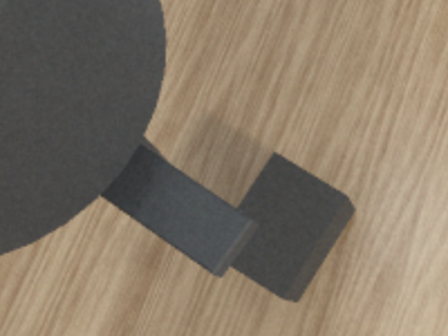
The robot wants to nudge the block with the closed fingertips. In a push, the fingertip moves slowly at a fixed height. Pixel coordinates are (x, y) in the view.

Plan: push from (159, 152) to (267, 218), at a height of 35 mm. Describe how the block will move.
It slides along with almost no turn.
